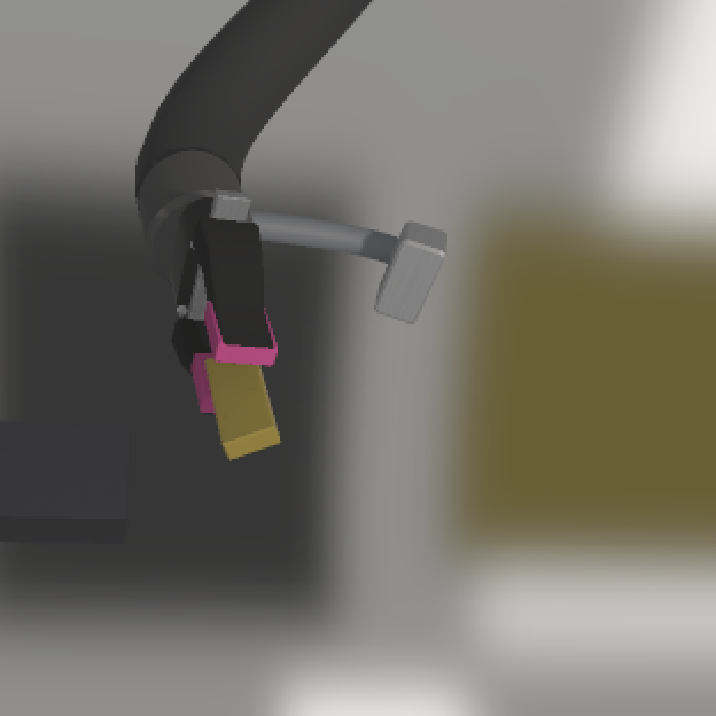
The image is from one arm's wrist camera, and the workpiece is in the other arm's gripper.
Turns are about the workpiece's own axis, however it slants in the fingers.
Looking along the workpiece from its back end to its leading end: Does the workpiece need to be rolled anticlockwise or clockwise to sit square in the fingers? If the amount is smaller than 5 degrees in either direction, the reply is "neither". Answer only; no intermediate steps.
anticlockwise

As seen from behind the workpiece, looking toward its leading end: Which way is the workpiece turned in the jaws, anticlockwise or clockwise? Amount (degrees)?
clockwise, 31 degrees

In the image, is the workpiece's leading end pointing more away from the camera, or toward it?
toward

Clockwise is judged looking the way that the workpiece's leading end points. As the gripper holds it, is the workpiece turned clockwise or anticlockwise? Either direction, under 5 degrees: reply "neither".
clockwise

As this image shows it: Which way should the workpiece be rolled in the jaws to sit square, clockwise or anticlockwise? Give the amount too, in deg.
clockwise, 31 degrees
